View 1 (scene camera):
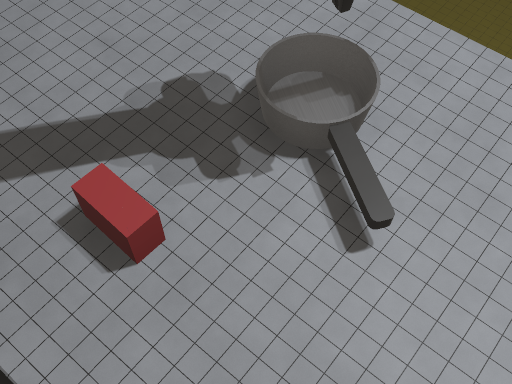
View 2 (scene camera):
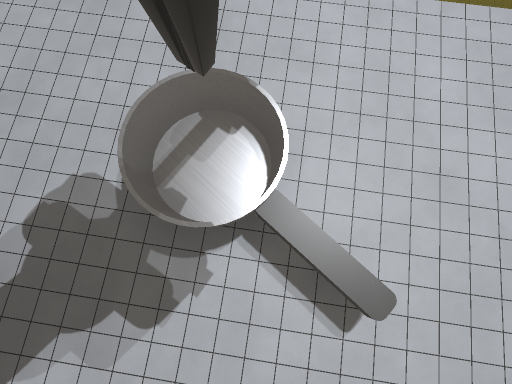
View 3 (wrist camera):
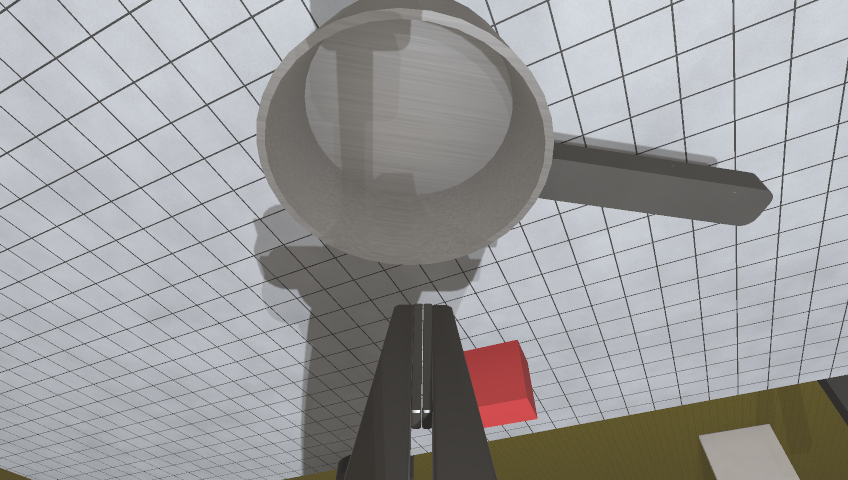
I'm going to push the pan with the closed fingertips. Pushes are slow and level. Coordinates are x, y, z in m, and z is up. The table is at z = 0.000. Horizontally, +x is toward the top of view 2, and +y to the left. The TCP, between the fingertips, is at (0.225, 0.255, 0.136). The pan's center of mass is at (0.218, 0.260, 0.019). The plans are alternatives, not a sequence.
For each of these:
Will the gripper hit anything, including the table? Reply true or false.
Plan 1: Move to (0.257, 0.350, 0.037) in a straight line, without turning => false
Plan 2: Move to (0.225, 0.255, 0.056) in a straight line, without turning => false
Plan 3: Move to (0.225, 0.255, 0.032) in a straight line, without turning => false
